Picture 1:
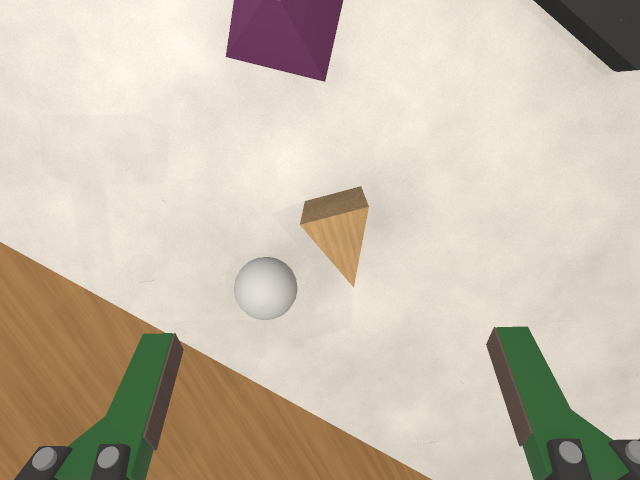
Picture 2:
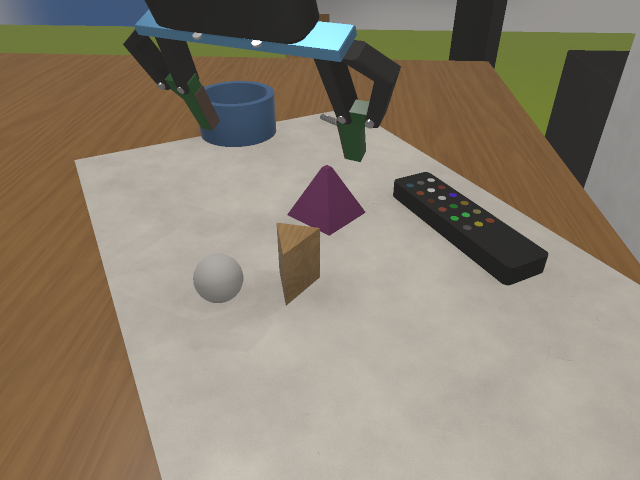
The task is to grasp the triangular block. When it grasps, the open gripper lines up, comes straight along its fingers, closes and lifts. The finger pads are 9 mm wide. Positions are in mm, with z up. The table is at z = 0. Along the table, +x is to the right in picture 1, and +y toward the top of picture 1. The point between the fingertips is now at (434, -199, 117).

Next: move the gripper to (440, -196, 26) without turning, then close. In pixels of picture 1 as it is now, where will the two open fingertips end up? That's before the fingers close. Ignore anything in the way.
(253, 235) and (436, 230)

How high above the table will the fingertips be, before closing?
26 mm

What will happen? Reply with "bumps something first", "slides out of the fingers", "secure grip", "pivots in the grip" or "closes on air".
secure grip

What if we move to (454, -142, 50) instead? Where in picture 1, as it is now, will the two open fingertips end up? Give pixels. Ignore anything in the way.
(268, 128) and (496, 121)

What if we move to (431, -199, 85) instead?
(200, 293) and (448, 288)

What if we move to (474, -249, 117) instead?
(315, 471) and (591, 468)

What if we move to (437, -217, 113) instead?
(200, 383) and (488, 379)
